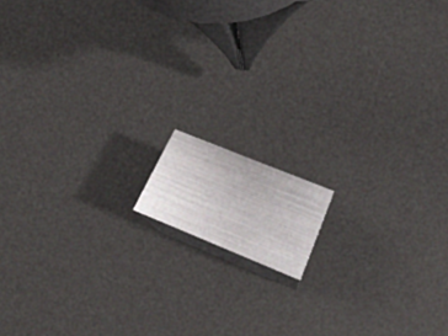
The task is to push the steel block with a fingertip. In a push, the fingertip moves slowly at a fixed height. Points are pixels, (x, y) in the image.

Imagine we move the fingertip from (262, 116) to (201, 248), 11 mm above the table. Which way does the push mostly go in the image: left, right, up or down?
down

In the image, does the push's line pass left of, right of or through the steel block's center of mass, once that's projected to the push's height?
Left of it

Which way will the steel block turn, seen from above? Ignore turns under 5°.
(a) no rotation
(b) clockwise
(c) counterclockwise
c
